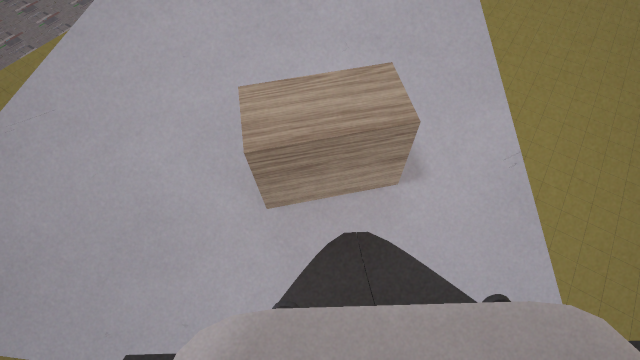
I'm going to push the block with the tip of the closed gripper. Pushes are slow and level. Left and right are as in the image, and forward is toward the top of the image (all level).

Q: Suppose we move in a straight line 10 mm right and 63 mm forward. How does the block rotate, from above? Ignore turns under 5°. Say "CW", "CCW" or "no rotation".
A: CCW

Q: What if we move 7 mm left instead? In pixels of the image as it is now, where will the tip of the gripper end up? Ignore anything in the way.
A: (336, 239)
